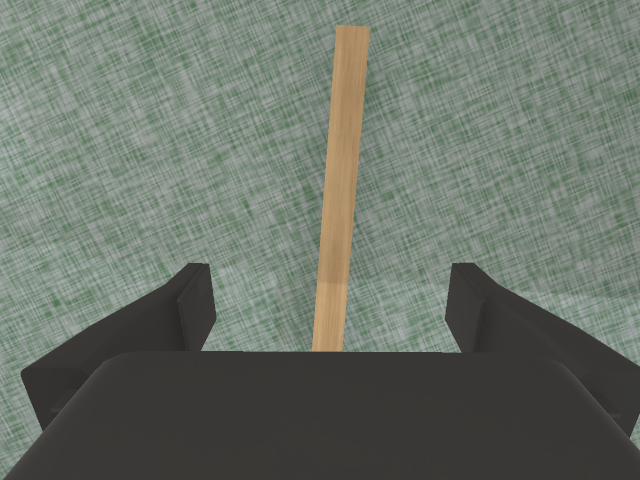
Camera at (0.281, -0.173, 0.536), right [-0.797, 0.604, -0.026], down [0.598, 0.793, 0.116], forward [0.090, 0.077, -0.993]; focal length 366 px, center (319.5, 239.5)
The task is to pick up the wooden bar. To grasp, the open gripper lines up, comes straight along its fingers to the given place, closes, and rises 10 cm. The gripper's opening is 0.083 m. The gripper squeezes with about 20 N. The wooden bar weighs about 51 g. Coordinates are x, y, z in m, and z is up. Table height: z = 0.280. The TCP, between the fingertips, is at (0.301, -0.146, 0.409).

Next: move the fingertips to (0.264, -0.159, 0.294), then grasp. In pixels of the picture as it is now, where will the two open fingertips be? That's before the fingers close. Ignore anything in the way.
(299, 199) and (426, 198)

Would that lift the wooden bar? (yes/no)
yes

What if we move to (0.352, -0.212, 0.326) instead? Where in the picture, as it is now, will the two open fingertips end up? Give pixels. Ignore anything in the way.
(120, 219) and (262, 218)

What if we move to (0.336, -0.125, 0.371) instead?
(209, 349) and (385, 350)

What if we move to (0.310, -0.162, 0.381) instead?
(194, 260) and (387, 260)
